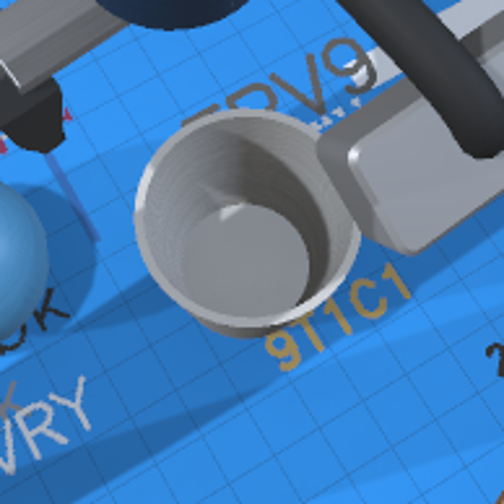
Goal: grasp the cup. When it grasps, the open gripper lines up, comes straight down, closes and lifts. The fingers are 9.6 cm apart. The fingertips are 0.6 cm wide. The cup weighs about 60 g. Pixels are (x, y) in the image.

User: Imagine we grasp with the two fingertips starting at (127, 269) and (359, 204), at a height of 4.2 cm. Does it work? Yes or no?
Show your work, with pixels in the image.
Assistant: Way in: clear.
The fingers overlap it by 2.9 cm from their tips.
Width at the pads: 8.5 cm
Once gripped, the pads press on it about 10° from head-on.
Weight: about 60 g
Center of mass: (246, 244), 0.4 cm horizontally from the middle of where it's gripped
The pads can hold that.
Answer: Yes
